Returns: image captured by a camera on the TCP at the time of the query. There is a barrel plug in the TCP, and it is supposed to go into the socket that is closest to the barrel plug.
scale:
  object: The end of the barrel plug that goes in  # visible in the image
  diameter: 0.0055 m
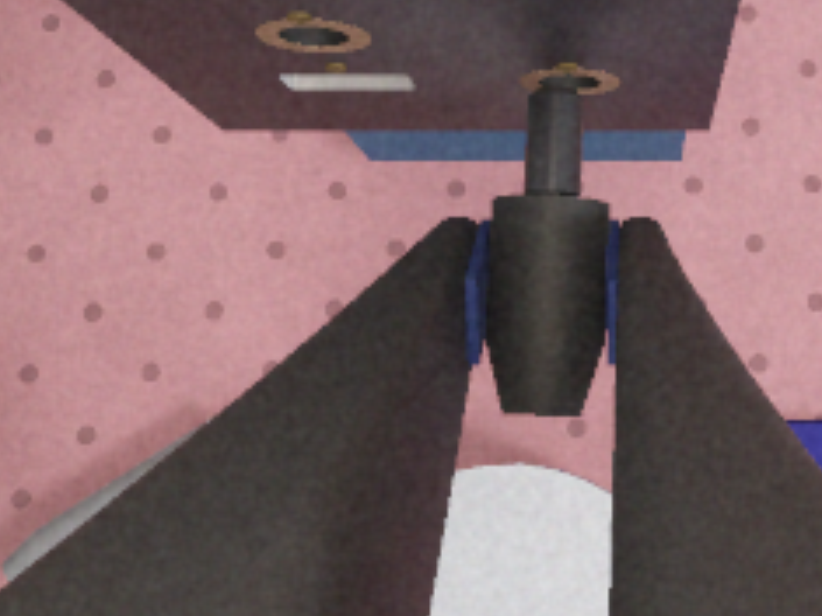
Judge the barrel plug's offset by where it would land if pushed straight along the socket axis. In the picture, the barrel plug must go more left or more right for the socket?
More right

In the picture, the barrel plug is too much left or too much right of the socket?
Too much left

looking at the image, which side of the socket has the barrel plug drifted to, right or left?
left

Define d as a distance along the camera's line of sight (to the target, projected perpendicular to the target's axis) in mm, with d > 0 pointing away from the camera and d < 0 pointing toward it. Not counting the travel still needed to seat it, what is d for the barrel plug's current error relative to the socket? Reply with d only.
-2.3

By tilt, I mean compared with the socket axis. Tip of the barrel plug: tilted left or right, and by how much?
Right by 2.1°
